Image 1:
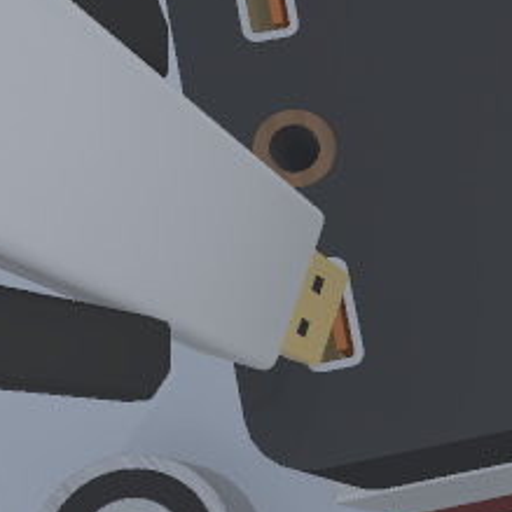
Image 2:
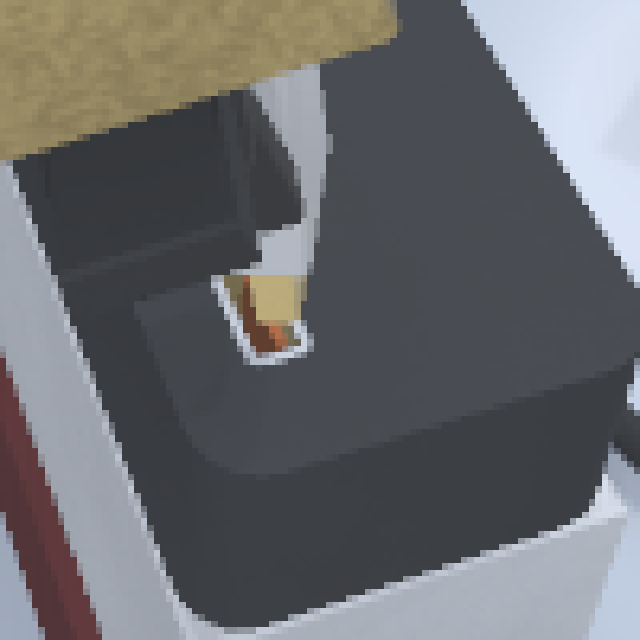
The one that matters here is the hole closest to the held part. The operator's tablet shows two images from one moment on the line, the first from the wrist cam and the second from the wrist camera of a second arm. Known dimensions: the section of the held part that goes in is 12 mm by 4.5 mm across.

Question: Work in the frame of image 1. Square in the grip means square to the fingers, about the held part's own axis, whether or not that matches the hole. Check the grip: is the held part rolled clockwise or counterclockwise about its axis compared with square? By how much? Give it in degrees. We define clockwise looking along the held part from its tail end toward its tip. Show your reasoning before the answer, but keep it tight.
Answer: Across its tip, its midline runs from x=303, y=363 to x=334, y=270
Square in the fingers, that would run from x=315, y=364 to x=321, y=269
So it's rolled about 16° clockwise
=> Clockwise, 16 degrees
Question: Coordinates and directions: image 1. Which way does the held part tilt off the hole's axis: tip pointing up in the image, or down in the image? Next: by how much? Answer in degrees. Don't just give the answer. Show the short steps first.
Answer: Tip at x=318, y=316
30 mm back along its center line: x=143, y=210
If it were straight, that would be at x=202, y=221
The difference has a component of 12.2 px up in the image
At about 11.03 px/mm, that's 12.2 / 11.03 = 1.1 mm
Its tail end leans asin(1.1 / 30) = 2° that way, so its tip points down in the image
=> Down, 2 degrees
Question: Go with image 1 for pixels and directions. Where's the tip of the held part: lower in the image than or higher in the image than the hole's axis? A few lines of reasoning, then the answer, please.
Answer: Tip at x=318, y=316, hole at x=326, y=314
Gap along the axis ≈ 8.7 mm
Pushed straight in, it lands at x=341, y=335
Its miss has a component of 20.6 px down in the image
Scale that way ≈ 7.42 px/mm
Offset = 20.6 / 7.42 = 2.8 mm
=> Lower
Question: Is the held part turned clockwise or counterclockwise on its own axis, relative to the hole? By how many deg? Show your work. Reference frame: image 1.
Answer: Across its tip, its midline runs from x=303, y=363 to x=334, y=270
Matched to the hole, that would run from x=326, y=363 to x=311, y=271
So it's rolled about 29° clockwise
=> Clockwise, 29 degrees
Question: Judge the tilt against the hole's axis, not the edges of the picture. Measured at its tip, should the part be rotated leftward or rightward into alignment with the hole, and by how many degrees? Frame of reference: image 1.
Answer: Leftward, 10°
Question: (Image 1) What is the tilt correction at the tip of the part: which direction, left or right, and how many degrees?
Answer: Left, 10°
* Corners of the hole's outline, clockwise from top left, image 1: x=298, y=272, x=337, y=264, x=355, y=356, x=316, y=364
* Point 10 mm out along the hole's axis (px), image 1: x=299, y=290
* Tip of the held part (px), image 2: x=285, y=276
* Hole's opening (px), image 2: x=257, y=305
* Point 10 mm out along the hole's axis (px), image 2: x=264, y=249
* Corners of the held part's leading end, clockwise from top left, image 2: x=271, y=230, x=312, y=232, x=299, y=324, x=256, y=322
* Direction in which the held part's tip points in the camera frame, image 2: [0.12, 0.75, 0.65]
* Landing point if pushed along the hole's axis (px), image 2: x=279, y=325
